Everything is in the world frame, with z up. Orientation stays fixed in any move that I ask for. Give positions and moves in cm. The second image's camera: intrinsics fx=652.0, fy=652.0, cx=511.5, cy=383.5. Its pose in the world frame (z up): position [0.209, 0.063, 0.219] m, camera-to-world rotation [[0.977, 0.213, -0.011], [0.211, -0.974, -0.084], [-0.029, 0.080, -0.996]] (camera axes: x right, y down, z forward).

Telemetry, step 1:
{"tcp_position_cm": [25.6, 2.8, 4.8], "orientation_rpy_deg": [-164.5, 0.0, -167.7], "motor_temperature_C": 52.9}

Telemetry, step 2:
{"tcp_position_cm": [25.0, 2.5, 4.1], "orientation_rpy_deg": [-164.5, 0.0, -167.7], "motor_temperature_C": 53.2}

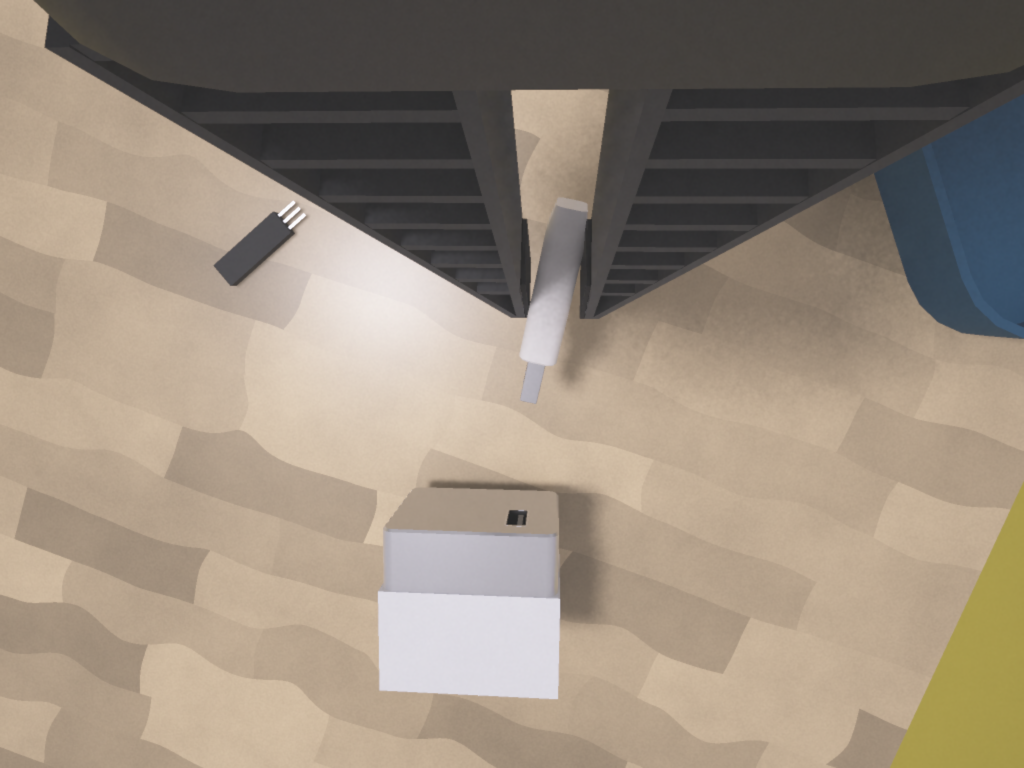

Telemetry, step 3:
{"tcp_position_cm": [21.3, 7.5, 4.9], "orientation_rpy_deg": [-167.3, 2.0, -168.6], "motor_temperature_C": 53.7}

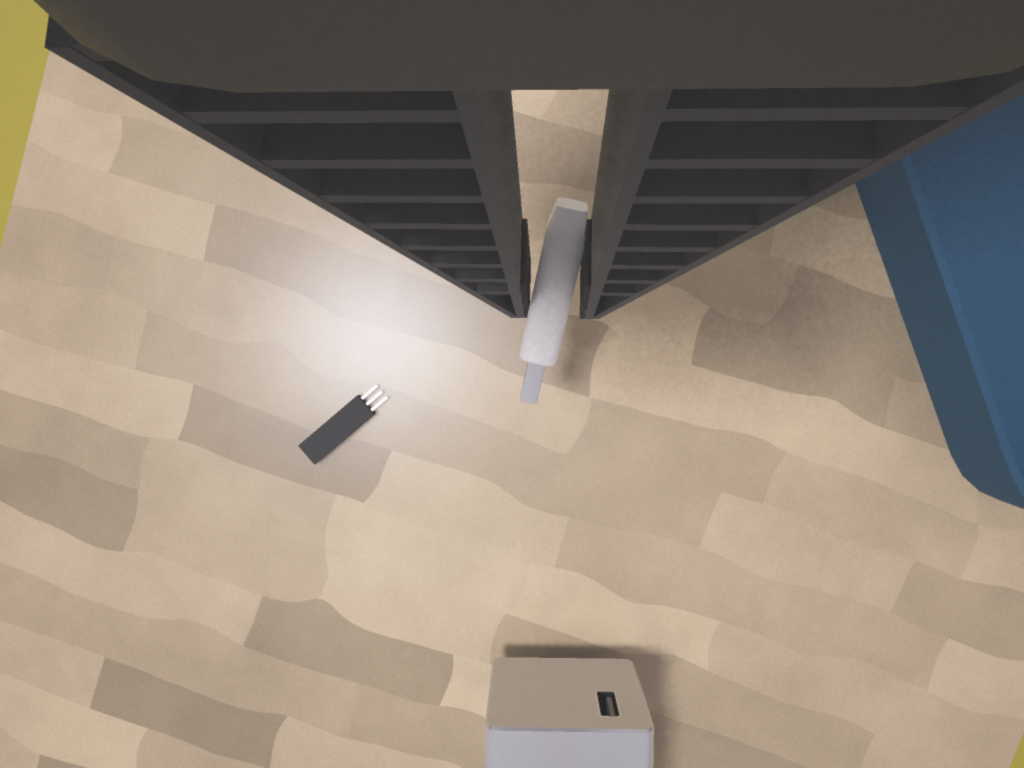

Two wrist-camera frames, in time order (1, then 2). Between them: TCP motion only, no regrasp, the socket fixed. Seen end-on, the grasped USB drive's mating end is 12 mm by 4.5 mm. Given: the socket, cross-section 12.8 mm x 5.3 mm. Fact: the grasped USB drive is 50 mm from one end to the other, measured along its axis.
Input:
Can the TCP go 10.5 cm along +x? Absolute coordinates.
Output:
[31.8, 7.5, 4.9]
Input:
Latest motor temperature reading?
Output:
53.7 C
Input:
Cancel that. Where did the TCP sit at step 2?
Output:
[25.0, 2.5, 4.1]
